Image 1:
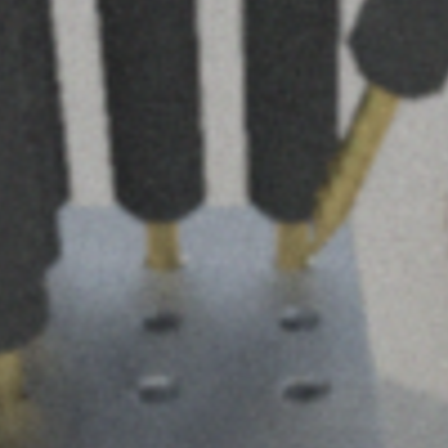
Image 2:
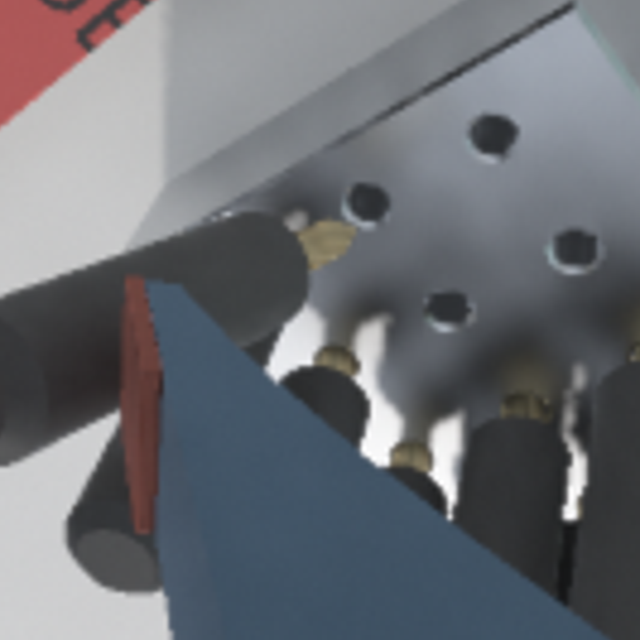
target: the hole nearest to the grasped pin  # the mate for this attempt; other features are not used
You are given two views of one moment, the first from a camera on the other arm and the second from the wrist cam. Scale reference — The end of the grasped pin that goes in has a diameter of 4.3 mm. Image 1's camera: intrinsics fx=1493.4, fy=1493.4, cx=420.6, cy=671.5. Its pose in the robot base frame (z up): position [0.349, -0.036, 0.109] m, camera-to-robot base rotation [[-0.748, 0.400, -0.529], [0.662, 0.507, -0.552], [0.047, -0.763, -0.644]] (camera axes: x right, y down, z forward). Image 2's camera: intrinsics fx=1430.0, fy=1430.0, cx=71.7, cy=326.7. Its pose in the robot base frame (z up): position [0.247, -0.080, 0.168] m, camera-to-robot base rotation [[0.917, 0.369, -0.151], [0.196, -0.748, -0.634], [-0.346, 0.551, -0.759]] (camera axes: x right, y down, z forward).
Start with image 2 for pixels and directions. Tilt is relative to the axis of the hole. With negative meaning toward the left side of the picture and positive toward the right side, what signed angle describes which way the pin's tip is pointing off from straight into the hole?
+18.1°

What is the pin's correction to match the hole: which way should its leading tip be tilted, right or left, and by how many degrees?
Left, 18.1 degrees

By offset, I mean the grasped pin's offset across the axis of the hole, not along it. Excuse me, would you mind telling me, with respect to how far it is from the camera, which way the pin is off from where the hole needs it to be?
Too near the camera

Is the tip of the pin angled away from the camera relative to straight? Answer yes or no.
yes

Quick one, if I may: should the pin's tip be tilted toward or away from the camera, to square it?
Toward
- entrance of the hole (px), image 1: [298, 320]
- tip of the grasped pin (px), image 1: [311, 257]
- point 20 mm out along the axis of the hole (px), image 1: [297, 157]
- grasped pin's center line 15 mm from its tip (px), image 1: [363, 138]
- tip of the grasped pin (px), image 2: [354, 229]
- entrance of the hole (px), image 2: [367, 205]
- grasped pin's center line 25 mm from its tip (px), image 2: [247, 275]
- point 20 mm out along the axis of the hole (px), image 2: [330, 299]
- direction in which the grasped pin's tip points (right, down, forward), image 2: [0.56, -0.23, 0.79]
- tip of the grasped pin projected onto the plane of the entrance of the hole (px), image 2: [370, 190]
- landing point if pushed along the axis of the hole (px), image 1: [311, 326]
